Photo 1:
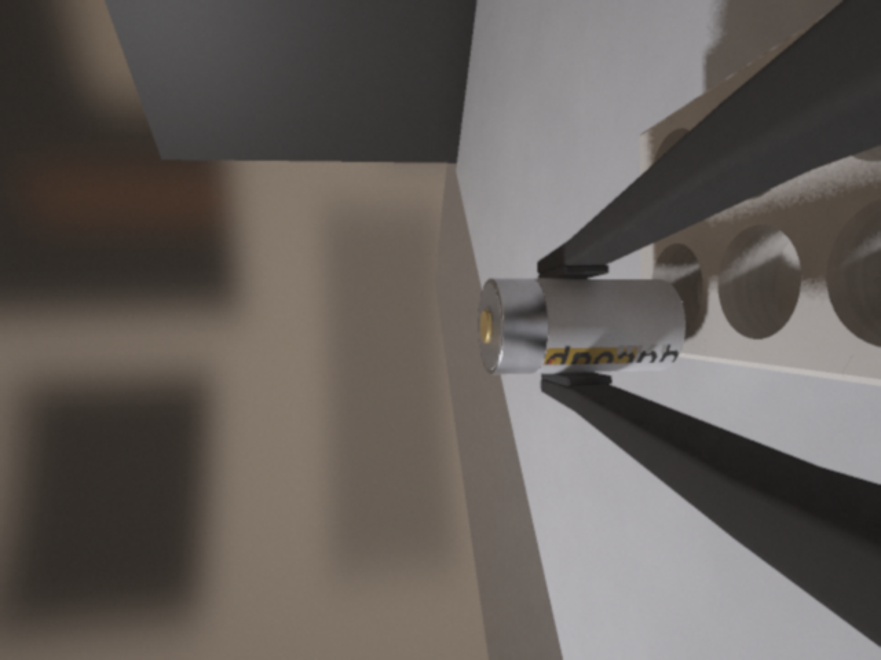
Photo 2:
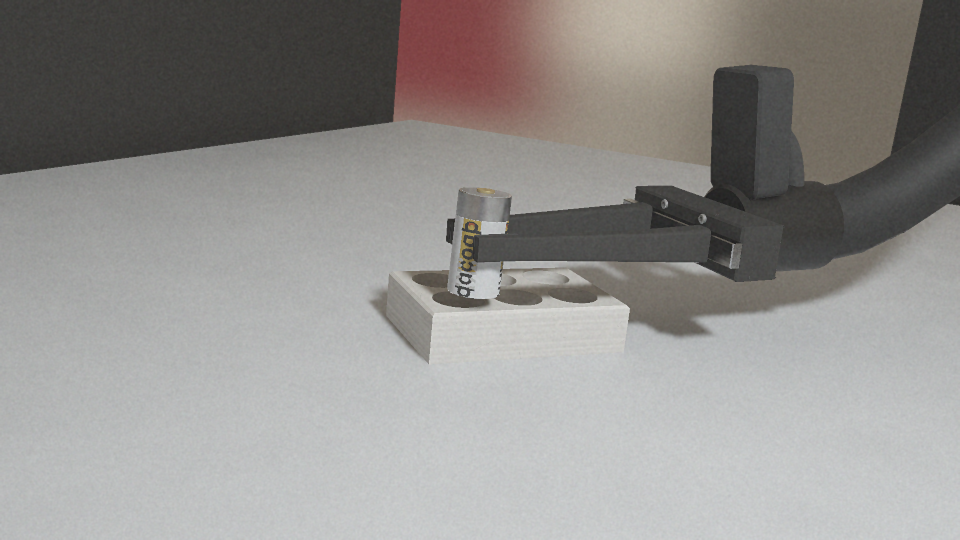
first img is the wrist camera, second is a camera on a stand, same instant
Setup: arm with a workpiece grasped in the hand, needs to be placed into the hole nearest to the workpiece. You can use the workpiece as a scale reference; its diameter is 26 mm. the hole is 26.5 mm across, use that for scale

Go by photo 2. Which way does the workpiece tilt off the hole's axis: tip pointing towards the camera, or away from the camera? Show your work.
If it were straight, the workpiece would be seen about 73° from end-on
It's seen about 75° from end-on
Its tail end leans 75 - 73 = 2° away from the camera, so its tip points towards the camera
=> Towards
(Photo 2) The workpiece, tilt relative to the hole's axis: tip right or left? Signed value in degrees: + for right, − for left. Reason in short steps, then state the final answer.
Tip at (473, 291)
50 mm back along its center line: (485, 192)
If it were straight, that would be at (482, 192)
The difference has a component of 2.8 px right
At about 2.08 px/mm, that's 2.8 / 2.08 = 1.3 mm
Its tail end leans asin(1.3 / 50) = 1° that way, so its tip points left
=> -1
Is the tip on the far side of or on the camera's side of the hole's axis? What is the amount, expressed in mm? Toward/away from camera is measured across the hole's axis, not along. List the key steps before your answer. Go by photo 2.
Photo 2: tip at (473, 291), hole at (458, 299)
Photo 1: tip at (658, 324), hole at (674, 288)
Let g be the gap along the axis, d the offset away from photo 2's camera, and s the offset to the right in photo 2
s ≈ 7.1 mm
In photo 2 it looks 4.4 mm out along the axis: 0.95 g + 0.3 d = 4.4
In photo 1 it looks 10.2 mm across the axis (down is positive): -0.93 d + 0.36 s = 10.2
Solving: g = 7.2 mm, d = -8.2 mm
=> 8.2 mm to the camera's side
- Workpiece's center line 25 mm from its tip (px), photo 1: (575, 325)
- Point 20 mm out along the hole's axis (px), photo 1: (610, 290)
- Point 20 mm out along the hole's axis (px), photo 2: (461, 261)
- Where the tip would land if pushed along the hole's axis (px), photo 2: (471, 305)
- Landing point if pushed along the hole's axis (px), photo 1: (681, 324)
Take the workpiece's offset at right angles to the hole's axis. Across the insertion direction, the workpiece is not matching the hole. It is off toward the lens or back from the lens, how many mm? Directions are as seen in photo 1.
Toward the lens, 3.3 mm.
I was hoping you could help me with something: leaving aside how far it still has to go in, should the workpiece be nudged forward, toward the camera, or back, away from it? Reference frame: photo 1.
back
